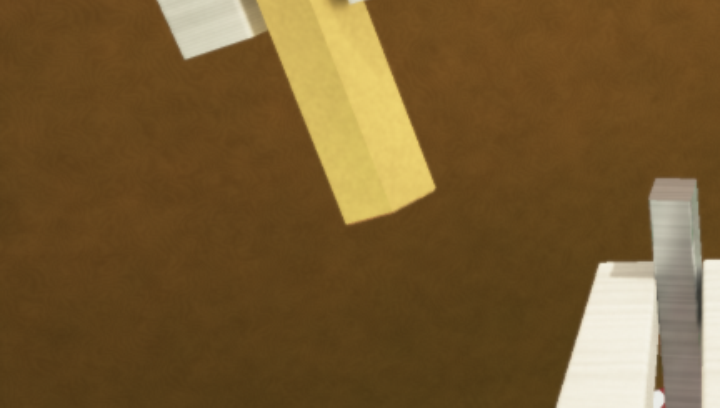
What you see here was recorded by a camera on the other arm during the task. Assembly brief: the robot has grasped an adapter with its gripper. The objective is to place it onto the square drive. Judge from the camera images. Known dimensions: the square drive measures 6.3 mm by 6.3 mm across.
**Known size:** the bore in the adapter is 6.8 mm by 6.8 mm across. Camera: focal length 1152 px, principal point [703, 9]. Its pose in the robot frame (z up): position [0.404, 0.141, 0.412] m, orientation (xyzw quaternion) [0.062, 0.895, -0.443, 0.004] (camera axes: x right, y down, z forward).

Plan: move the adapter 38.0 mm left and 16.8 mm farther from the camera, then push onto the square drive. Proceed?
No. That move goes the wrong way. Tilt the adapter's tail end 13° right and 16° closer to the camera, pivoting on its leading end. Move the adapter 38.0 mm right and 16.8 mm farther from the camera. Then guide it straight on.
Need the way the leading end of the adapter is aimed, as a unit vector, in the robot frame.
[-0.22, 0.48, -0.85]
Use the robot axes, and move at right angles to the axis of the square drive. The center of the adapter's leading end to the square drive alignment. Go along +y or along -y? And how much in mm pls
19.5 mm -y
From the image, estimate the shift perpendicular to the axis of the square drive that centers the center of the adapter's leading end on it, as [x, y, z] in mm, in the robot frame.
[-36.1, -19.5, -6.7]
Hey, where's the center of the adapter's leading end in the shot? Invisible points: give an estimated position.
[390, 202]
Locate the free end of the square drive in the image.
[672, 189]
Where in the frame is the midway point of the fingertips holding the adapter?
[317, 13]
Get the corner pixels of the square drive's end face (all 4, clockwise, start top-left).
[655, 177], [697, 179], [690, 201], [648, 200]
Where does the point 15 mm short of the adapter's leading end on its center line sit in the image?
[347, 92]
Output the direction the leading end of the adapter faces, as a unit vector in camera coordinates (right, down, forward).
[0.32, 0.94, 0.14]
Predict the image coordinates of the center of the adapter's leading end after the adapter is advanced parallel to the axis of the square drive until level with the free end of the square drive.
[407, 294]
